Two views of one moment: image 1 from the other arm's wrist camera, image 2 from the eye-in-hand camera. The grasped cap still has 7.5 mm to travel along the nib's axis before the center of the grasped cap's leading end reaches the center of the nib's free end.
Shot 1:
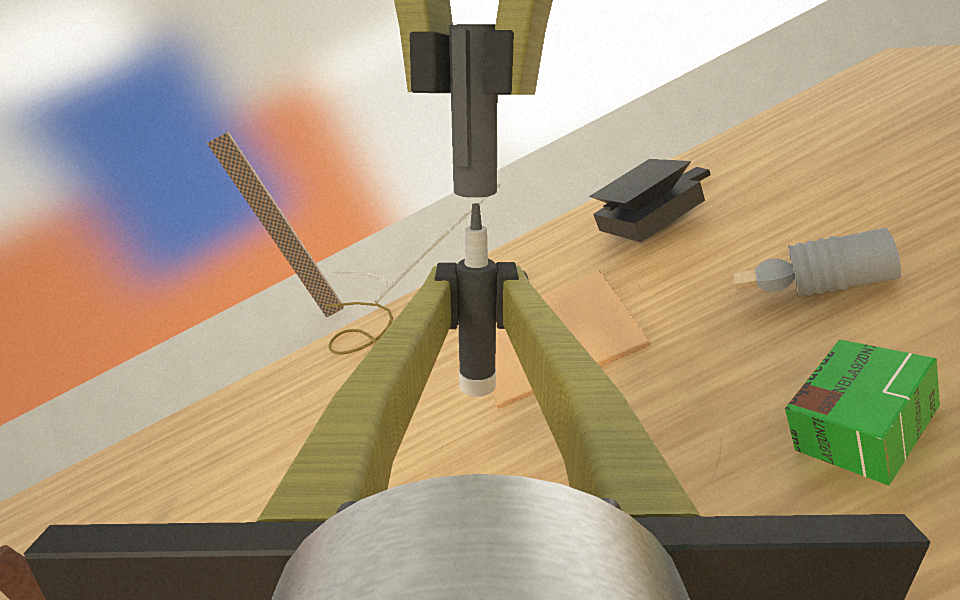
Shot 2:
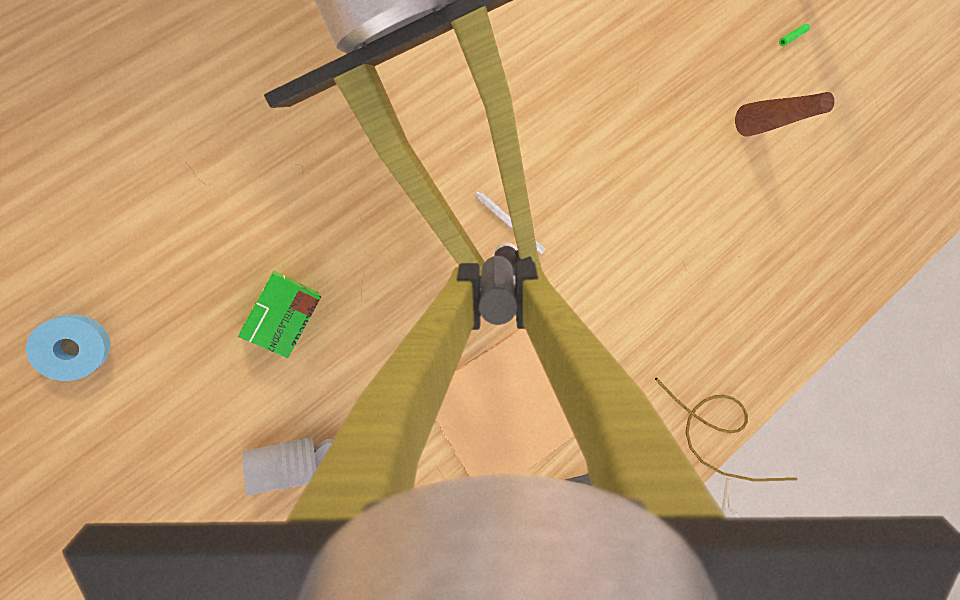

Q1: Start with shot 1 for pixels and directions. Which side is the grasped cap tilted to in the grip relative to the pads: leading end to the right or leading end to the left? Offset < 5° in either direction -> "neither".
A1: neither
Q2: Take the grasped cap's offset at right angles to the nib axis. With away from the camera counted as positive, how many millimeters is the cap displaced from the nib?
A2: -14.8 mm
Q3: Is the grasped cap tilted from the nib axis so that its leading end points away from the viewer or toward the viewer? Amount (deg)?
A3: 0°
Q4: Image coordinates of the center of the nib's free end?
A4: (475, 204)
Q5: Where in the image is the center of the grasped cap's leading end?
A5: (475, 192)
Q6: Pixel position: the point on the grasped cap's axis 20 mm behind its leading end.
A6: (474, 120)
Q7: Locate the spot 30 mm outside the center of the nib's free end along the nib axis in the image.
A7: (474, 105)
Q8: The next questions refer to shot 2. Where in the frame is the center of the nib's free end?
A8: (509, 296)
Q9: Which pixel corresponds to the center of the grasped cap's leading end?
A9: (497, 270)
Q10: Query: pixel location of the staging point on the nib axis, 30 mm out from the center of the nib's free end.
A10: (512, 322)
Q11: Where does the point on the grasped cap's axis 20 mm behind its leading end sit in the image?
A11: (497, 285)
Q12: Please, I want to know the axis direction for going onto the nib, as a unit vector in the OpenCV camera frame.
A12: [0.02, -0.34, 0.94]
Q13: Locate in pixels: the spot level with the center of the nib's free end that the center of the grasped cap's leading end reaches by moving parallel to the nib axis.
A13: (497, 265)
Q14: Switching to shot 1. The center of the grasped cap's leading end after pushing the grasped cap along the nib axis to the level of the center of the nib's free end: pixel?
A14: (475, 217)
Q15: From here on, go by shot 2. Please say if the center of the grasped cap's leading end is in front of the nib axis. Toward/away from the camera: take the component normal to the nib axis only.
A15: yes
